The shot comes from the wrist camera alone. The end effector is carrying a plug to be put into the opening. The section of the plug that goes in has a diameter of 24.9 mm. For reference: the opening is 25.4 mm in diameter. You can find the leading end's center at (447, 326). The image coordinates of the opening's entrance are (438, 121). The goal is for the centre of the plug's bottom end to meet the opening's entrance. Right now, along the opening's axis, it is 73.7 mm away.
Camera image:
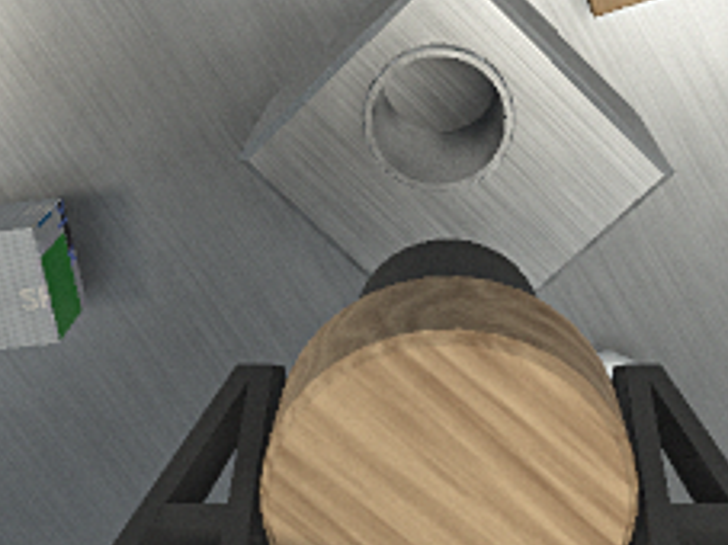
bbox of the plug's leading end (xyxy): [354, 239, 540, 409]
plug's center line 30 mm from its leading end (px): (449, 473)
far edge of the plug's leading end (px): (446, 409)
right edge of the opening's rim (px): (505, 122)
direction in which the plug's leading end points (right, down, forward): [-0.01, -0.25, 0.97]
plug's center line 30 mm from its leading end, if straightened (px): (447, 473)
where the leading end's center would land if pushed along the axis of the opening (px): (448, 142)
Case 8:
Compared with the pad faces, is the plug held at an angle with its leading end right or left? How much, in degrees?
0°
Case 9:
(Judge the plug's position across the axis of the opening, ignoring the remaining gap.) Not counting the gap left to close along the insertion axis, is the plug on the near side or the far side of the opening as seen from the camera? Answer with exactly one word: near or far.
far
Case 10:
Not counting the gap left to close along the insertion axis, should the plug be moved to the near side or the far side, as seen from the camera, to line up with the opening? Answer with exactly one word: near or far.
near
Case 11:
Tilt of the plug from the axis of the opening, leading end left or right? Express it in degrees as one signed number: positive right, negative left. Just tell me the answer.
0
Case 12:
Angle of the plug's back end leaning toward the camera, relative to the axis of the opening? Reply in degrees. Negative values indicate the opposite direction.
0
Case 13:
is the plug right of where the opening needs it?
yes
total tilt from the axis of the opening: 0°
